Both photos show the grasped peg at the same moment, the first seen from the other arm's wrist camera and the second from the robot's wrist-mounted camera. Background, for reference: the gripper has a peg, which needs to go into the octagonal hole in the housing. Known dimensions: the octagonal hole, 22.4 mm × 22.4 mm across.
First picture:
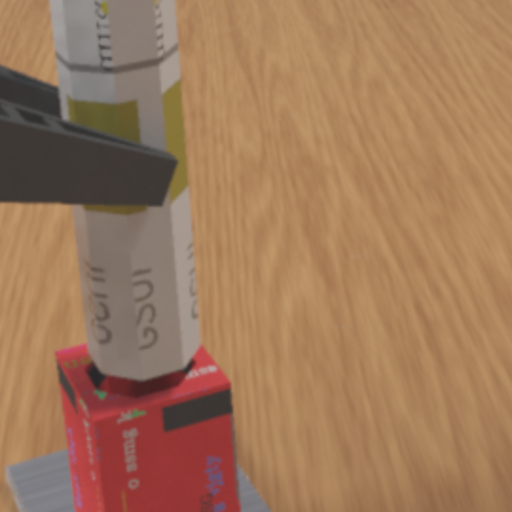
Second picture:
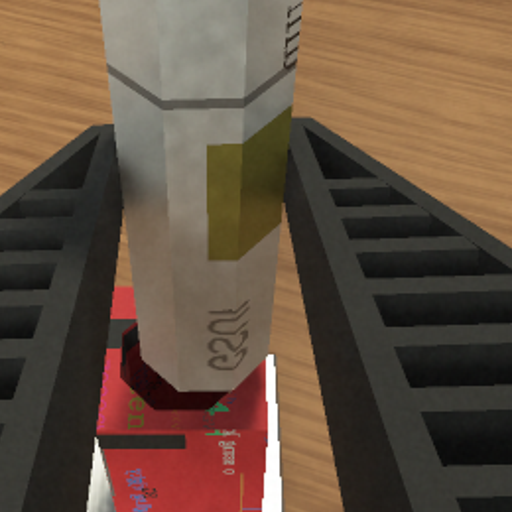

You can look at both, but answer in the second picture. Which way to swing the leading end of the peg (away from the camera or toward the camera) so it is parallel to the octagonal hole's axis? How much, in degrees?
0°
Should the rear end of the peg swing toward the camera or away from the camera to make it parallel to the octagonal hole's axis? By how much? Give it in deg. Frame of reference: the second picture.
0°
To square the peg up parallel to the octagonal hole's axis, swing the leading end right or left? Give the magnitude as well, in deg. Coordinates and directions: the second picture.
Right, 1°
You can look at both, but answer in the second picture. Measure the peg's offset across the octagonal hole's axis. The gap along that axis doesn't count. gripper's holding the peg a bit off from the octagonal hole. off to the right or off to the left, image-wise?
to the right
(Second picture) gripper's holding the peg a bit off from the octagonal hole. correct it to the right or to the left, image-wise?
to the left
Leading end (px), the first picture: (144, 348)
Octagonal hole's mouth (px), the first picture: (140, 366)
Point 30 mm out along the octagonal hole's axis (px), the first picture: (127, 240)
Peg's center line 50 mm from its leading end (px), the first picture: (124, 128)
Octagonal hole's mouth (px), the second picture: (182, 354)
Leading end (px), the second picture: (204, 335)
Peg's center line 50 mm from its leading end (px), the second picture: (201, 136)
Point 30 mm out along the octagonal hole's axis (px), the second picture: (174, 256)
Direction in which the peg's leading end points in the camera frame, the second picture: [0.03, 0.63, 0.78]
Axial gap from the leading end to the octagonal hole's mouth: 6.4 mm
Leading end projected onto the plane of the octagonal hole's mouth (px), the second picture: (204, 353)
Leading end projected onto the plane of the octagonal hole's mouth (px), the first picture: (146, 375)
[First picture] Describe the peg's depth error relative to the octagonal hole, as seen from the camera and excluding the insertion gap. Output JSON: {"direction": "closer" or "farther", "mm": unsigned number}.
{"direction": "closer", "mm": 3.8}
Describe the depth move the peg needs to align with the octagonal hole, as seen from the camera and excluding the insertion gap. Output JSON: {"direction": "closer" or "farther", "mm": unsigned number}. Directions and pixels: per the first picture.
{"direction": "farther", "mm": 3.8}
